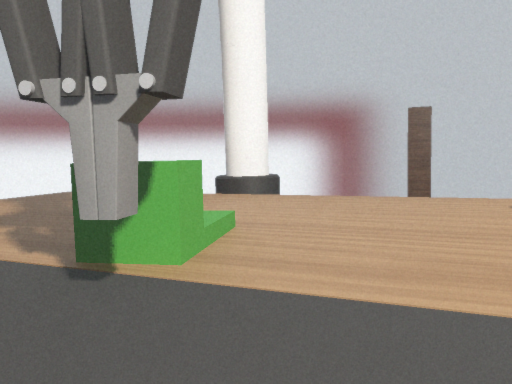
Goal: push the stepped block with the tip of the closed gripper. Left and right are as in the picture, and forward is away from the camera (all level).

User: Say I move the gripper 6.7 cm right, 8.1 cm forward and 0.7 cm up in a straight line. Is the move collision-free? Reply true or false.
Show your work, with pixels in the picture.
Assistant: Path of the gripper's tip: (110, 216) to (291, 176)
Height above the table: 2.9 cm to 3.7 cm
Nothing is in the way.
Answer: true
